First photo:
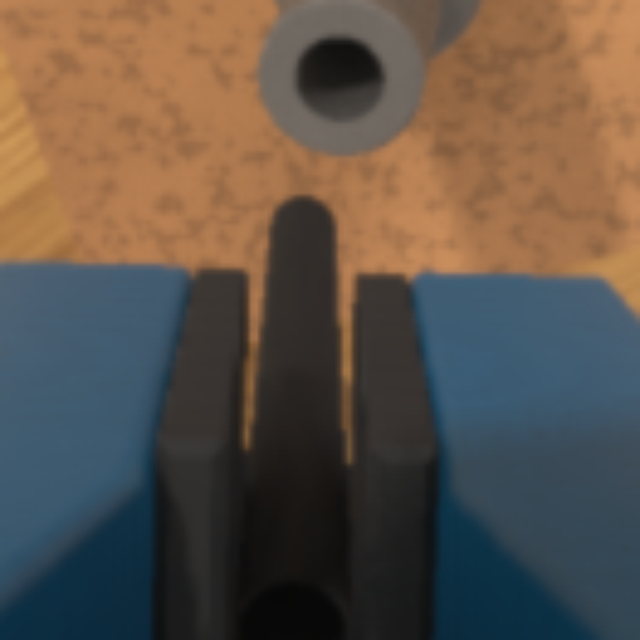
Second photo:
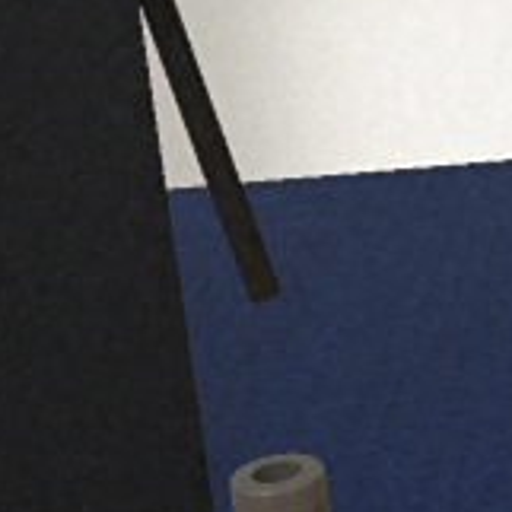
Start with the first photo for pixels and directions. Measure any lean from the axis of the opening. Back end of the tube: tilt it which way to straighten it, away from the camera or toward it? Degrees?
Away from the camera, 11.2°
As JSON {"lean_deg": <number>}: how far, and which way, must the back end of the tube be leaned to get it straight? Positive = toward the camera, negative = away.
{"lean_deg": -11.2}
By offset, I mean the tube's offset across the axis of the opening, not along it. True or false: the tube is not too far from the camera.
False
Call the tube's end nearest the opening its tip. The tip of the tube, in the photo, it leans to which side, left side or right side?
left
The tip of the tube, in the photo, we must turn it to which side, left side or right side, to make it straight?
right
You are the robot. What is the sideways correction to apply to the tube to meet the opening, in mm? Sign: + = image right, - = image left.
-0.8 mm
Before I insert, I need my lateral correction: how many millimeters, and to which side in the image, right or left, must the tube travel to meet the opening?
0.8 mm, left
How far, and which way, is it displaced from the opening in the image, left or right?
0.8 mm right
